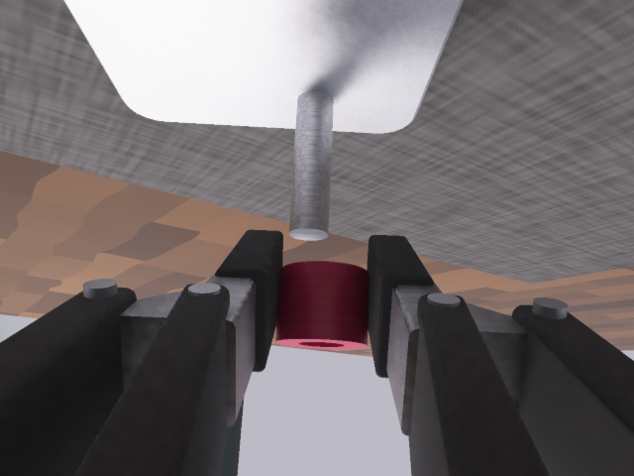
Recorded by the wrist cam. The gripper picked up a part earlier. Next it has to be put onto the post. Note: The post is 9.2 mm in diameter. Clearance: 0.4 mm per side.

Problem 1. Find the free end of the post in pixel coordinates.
[308, 234]

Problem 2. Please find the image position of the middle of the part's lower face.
[324, 271]

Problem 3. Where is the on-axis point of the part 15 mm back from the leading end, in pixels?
[321, 338]

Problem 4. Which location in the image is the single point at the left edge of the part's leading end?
[280, 269]

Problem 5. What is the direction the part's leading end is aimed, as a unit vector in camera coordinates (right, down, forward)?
[0.04, -0.95, 0.30]

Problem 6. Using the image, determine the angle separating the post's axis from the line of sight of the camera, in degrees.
72 degrees

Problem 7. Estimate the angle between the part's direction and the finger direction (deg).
59 degrees

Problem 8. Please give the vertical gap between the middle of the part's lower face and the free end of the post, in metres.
0.0086 m

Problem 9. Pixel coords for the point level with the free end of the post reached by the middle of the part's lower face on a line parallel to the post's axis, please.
[325, 236]

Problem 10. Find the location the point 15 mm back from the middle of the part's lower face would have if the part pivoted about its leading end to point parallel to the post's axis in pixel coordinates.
[321, 338]

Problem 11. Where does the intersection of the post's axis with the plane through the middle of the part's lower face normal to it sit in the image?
[306, 270]

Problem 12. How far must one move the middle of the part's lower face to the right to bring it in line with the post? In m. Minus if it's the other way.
-0.0041

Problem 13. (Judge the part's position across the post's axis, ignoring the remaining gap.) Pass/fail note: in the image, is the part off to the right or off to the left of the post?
Off to the right

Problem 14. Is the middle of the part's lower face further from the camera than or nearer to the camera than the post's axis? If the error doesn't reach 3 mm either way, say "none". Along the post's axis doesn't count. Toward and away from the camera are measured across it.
none

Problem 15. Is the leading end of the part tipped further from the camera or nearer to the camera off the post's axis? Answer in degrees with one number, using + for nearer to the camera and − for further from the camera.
0
